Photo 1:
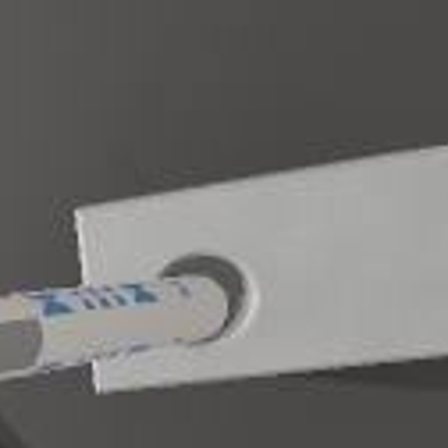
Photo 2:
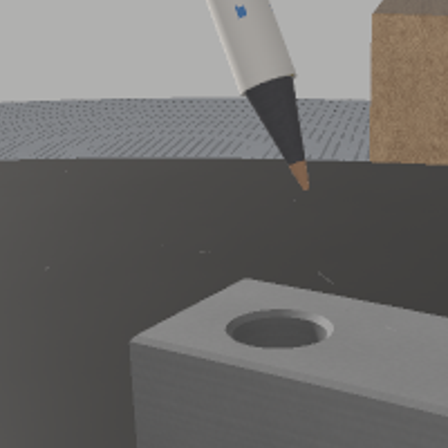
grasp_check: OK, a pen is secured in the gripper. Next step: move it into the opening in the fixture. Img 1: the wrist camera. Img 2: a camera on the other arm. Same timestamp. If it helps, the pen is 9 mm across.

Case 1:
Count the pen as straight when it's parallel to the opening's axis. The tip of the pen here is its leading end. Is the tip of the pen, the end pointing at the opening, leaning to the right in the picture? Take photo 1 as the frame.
Yes
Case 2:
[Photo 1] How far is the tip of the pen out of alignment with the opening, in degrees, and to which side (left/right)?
26.9 degrees, right
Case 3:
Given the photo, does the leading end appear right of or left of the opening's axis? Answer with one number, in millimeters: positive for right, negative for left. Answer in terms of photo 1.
3.5
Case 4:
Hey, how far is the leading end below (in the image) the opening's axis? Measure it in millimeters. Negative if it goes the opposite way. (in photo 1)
-2.4
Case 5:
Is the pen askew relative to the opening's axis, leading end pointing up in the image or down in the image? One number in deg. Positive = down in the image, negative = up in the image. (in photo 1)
0.7
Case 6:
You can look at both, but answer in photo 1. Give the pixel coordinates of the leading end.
(242, 300)
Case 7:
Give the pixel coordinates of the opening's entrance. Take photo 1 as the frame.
(203, 300)
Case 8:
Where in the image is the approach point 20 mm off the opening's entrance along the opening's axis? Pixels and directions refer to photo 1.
(213, 313)
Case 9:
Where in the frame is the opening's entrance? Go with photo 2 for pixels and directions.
(279, 328)
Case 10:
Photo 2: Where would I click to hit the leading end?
(306, 189)
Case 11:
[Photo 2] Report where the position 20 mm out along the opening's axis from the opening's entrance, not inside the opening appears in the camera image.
(278, 205)
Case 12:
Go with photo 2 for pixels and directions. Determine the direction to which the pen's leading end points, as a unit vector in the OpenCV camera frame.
[0.33, 0.93, 0.17]
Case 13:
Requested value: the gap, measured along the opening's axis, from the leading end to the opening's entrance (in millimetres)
22.6 mm
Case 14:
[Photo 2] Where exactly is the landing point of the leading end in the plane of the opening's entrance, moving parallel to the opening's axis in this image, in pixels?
(306, 329)
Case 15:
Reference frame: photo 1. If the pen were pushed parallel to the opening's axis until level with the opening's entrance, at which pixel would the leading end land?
(227, 286)
